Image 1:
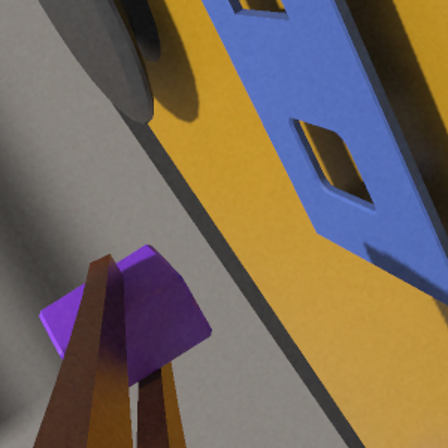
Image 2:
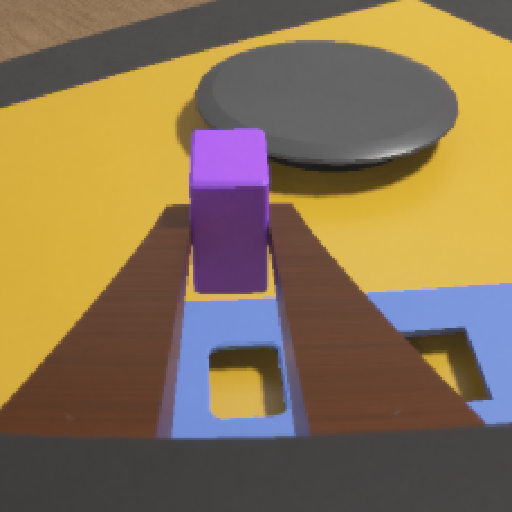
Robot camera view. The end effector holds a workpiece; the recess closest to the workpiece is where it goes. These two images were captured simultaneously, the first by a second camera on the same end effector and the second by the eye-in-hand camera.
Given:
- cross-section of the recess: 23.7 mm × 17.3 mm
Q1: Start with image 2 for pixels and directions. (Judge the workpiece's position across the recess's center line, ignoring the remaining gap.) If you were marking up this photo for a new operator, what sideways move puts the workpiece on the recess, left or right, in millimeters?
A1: Right, 3 mm
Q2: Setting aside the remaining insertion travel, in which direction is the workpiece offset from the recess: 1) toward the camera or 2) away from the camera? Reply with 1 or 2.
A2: 1
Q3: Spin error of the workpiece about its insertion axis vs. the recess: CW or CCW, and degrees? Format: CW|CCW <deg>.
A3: CW 2
